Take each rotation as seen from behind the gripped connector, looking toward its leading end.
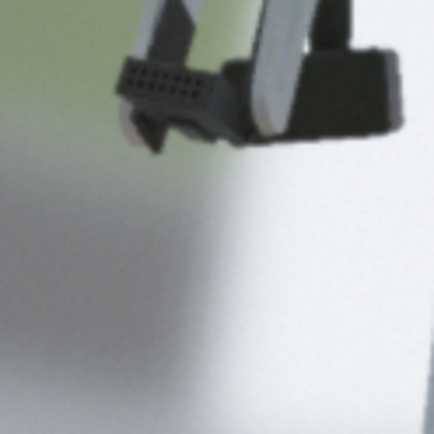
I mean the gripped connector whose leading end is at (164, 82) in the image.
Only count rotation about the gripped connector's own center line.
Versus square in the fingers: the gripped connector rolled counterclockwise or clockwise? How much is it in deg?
Counterclockwise, 17°
